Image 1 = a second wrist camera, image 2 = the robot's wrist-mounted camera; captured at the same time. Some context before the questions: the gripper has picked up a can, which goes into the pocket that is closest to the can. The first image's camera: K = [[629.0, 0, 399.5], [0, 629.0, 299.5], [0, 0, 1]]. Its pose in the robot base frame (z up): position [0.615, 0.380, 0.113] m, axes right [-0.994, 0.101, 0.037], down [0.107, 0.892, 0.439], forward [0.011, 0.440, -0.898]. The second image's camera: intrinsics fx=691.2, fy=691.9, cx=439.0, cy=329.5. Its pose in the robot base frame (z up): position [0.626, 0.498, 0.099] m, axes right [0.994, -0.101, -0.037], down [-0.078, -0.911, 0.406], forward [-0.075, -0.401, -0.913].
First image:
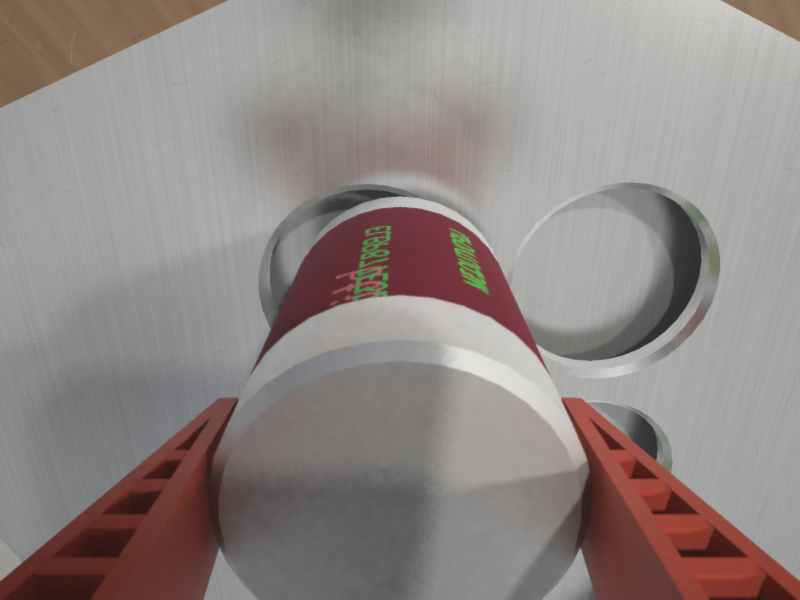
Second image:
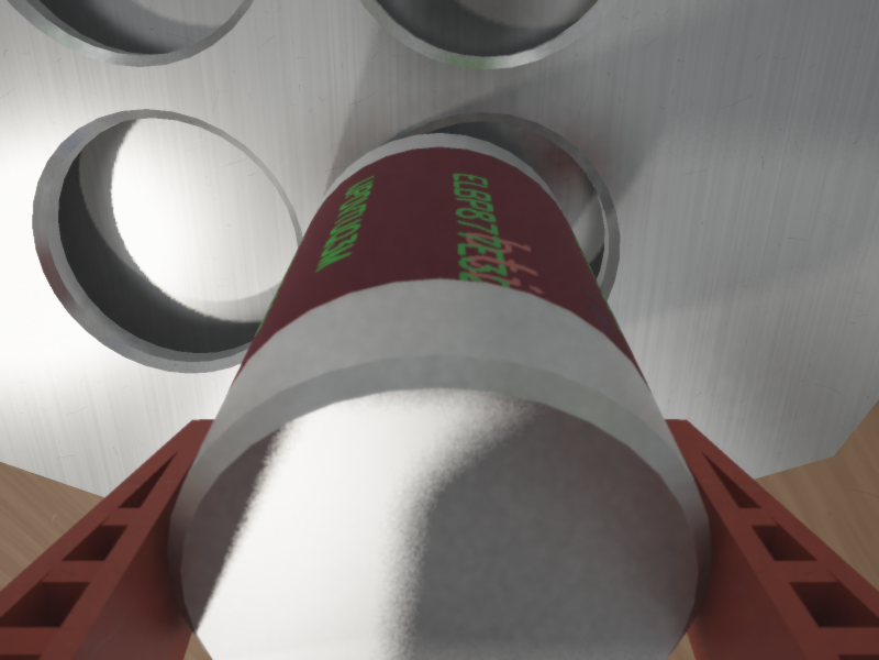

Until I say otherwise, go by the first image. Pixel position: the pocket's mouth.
(368, 290)
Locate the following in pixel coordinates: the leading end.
(400, 295)
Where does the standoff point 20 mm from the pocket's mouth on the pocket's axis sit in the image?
(367, 325)
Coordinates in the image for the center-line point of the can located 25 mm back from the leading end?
(400, 335)
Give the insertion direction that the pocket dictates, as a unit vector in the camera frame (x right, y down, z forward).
[-0.04, -0.44, 0.90]
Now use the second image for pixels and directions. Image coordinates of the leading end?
(439, 263)
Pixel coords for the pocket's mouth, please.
(479, 256)
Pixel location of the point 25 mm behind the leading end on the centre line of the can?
(439, 317)
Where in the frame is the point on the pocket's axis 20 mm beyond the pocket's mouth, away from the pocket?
(481, 289)
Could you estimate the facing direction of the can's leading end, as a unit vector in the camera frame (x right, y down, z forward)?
[0.00, -0.47, 0.88]
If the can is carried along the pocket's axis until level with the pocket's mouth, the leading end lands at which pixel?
(440, 257)
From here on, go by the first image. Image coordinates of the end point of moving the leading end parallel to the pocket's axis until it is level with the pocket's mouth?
(399, 289)
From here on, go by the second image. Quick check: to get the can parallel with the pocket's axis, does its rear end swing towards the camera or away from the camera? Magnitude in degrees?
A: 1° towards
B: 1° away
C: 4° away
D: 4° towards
D
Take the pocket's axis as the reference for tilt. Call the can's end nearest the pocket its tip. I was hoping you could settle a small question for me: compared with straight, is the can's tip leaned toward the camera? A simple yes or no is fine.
Yes
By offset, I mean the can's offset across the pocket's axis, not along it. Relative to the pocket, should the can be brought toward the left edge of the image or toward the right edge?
It should be brought toward the right edge.
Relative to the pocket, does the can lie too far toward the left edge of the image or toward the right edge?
It lies too far toward the left edge.
